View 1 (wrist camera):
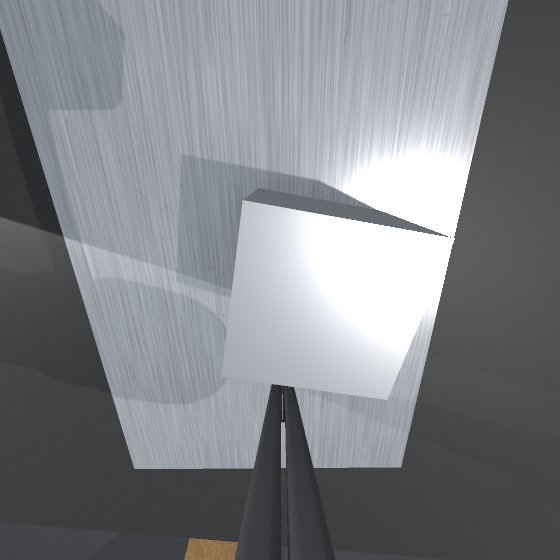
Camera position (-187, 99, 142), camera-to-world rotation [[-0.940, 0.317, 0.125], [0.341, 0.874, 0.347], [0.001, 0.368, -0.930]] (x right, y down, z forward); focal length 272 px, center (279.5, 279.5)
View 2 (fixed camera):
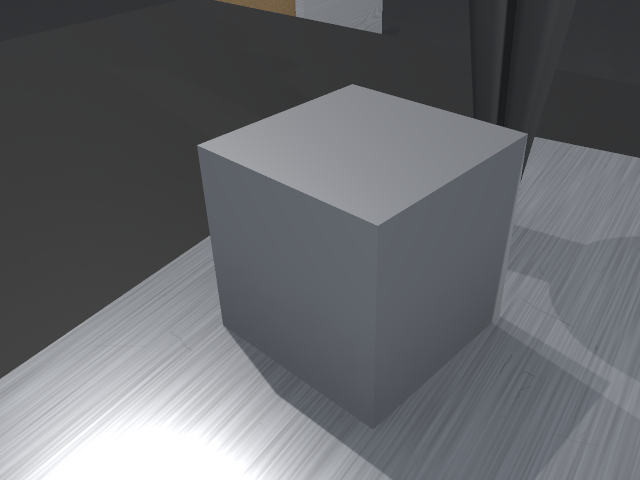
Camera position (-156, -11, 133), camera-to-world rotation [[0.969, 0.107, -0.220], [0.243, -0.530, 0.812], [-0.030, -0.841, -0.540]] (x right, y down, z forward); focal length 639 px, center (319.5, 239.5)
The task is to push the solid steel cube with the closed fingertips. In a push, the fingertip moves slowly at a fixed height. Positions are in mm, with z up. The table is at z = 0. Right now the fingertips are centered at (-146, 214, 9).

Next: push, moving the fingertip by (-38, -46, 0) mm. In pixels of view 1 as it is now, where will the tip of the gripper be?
(319, 302)

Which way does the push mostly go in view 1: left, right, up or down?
up

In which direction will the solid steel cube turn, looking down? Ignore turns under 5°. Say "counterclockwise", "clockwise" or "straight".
counterclockwise

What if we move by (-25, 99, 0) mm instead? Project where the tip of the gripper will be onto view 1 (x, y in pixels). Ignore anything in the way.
(359, 474)

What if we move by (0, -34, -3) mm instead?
(262, 338)

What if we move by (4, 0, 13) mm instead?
(275, 402)

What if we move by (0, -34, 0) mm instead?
(262, 340)
